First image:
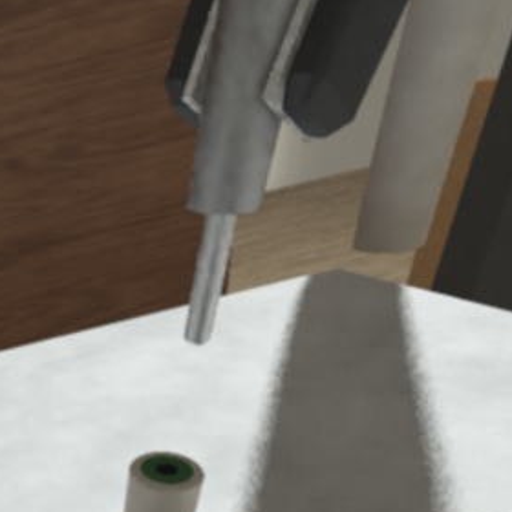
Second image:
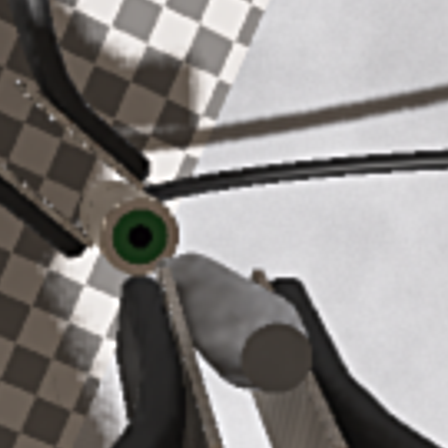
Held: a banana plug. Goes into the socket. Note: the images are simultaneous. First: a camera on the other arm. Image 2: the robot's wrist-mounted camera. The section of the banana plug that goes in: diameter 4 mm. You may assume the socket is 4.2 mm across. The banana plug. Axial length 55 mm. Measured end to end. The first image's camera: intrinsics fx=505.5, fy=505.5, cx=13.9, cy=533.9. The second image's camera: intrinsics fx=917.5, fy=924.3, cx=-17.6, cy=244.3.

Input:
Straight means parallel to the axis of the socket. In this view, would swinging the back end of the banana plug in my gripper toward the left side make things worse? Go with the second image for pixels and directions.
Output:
Yes

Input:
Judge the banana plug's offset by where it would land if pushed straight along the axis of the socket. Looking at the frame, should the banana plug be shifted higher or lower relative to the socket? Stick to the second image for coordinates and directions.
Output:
Higher

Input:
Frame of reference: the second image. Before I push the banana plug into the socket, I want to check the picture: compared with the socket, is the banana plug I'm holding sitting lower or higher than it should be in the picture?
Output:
lower

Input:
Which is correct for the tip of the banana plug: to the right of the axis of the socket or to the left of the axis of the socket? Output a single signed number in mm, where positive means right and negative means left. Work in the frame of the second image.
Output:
-0.1

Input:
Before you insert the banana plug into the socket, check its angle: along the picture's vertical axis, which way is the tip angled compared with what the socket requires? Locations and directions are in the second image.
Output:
Down

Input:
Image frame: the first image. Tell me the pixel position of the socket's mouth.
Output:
[166, 469]

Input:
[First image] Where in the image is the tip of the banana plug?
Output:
[196, 341]

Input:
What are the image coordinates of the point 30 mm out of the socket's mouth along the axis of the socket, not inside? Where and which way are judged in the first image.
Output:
[199, 295]

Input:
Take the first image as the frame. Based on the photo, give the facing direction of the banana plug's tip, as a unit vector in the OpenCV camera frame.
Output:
[0.05, 0.72, 0.69]

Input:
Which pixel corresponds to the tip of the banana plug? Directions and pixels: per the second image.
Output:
[167, 270]

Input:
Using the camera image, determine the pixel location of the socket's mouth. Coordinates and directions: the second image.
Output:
[140, 236]

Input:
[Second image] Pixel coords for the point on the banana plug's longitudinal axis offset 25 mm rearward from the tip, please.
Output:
[202, 299]

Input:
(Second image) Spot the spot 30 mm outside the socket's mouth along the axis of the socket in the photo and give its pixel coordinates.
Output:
[178, 270]

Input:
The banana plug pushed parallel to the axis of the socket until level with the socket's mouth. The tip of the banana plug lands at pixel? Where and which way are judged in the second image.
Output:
[139, 244]

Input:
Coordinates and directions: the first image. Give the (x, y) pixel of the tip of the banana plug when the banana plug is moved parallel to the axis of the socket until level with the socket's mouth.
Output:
[171, 467]

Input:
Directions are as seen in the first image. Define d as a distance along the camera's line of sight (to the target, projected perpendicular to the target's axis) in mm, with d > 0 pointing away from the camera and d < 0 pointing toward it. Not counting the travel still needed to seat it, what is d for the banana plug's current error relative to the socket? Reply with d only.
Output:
1.1
